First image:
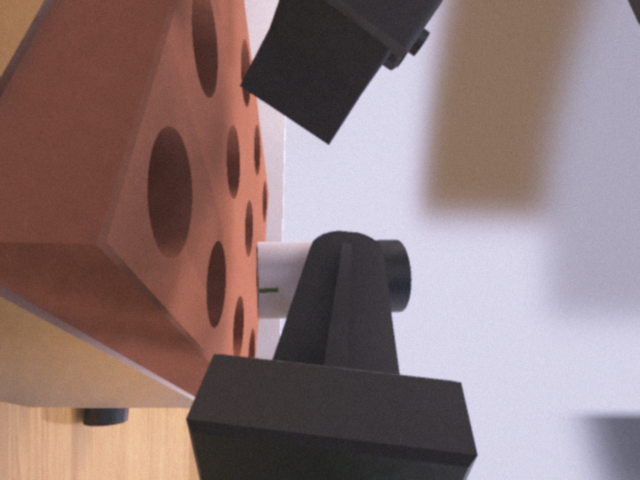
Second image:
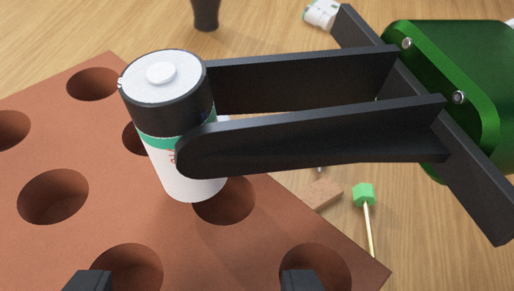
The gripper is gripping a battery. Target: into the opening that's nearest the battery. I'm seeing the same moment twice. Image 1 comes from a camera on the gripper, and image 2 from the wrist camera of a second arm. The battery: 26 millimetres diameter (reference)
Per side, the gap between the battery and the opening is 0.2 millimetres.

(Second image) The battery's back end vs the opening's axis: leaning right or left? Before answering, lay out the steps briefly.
Tip at (195, 174)
50 mm back along its center line: (161, 74)
If it were straight, that would be at (187, 73)
The difference has a component of 25.6 px left
At about 3.5 px/mm, that's 25.6 / 3.5 = 7.3 mm
Its back end leans asin(7.3 / 50) = 8° that way, so its tip points right
Answer: left
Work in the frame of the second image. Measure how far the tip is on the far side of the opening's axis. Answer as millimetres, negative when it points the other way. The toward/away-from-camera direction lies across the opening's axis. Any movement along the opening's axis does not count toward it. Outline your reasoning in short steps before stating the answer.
The second image: tip at (195, 174), opening at (223, 196)
The first image: tip at (256, 280), opening at (217, 283)
Let g be the gap along the axis, d the offset away from the second image's camera, and s the offset to the right in the second image
s ≈ -10.7 mm
In the second image it looks 8.6 mm out along the axis: 0.54 g + 0.84 d + 0.05 s = 8.6
In the first image it looks 12.8 mm out along the axis: 0.98 g + 0.1 d - 0.19 s = 12.8
Solving: g = 10.6 mm, d = 4.1 mm
Answer: 4.1
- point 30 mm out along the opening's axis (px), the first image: (315, 285)
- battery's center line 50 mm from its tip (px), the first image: (398, 275)
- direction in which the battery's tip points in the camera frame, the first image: [-0.98, 0.02, -0.18]
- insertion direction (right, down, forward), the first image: [-1.00, -0.02, -0.04]
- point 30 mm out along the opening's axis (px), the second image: (224, 150)
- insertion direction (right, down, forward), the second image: [-0.07, 0.64, 0.76]
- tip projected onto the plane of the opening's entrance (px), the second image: (197, 189)
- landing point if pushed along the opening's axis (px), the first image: (225, 280)
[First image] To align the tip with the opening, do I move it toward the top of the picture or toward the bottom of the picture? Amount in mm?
down, 1.2 mm
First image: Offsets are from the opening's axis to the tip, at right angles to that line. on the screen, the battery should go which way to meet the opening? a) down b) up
a
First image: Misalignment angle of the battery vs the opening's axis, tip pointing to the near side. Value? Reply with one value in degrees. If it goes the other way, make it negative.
8
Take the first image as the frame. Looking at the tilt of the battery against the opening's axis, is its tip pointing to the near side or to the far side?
near side
